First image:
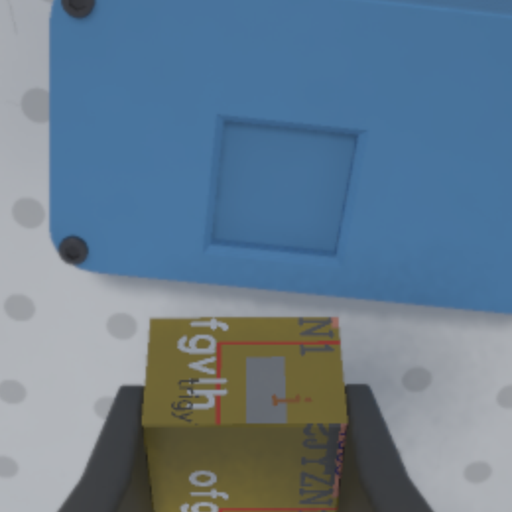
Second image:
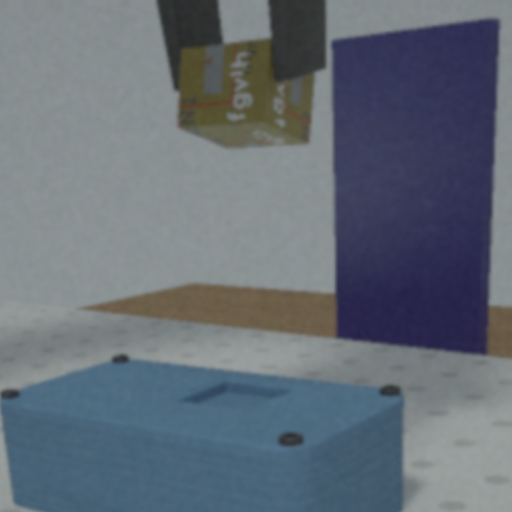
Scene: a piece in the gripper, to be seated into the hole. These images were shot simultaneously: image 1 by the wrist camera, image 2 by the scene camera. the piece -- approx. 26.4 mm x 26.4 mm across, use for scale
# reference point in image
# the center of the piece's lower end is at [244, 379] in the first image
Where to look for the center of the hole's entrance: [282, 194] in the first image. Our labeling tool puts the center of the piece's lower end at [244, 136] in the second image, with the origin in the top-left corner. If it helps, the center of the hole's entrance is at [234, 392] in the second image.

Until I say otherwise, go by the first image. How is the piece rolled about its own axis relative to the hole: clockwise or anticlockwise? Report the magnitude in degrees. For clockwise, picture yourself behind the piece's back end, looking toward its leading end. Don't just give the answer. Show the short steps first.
Across its leading end, its midline runs from [156, 379] to [332, 378]
Matched to the hole, that would run from [156, 372] to [330, 385]
So it's rolled about 7° anticlockwise
Answer: anticlockwise, 7 degrees
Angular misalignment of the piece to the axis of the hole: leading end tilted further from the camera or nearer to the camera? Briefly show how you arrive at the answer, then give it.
Leading end at [244, 379]
20 mm back along its center line: [244, 486]
If it were straight, that would be at [244, 460]
The difference has a component of 29.0 px further from the camera
At about 5.77 px/mm, that's 29.0 / 5.77 = 5.0 mm
Its back end leans asin(5.0 / 20) = 14° that way, so its leading end points nearer to the camera
Answer: nearer
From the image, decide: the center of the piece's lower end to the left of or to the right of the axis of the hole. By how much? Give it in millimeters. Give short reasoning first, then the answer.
Leading end at [244, 379], hole at [282, 194]
Gap along the axis ≈ 71.7 mm
Pushed straight in, it lands at [243, 190]
Its miss has a component of 38.6 px to the left
Scale that way ≈ 4.82 px/mm
Offset = 38.6 / 4.82 = 8.0 mm
Answer: left, 8.0 mm
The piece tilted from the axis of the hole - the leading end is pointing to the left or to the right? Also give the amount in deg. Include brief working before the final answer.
Leading end at [244, 379]
20 mm back along its center line: [244, 486]
If it were straight, that would be at [244, 460]
The difference has a component of 1.7 px to the left
At about 7.35 px/mm, that's 1.7 / 7.35 = 0.2 mm
Its back end leans asin(0.2 / 20) = 1° that way, so its leading end points to the right
Answer: right, 1 degree
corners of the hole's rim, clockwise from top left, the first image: [223, 123], [359, 137], [336, 260], [210, 247]
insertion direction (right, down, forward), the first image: [0.02, -0.59, 0.81]
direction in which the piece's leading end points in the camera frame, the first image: [0.01, -0.77, 0.64]
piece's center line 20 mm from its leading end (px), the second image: [249, 58]
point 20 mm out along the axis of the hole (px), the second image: [230, 325]
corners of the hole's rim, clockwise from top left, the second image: [170, 398], [225, 377], [297, 386], [244, 408]
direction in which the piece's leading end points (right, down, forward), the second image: [-0.07, 0.99, 0.15]
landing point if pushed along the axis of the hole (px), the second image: [256, 394]
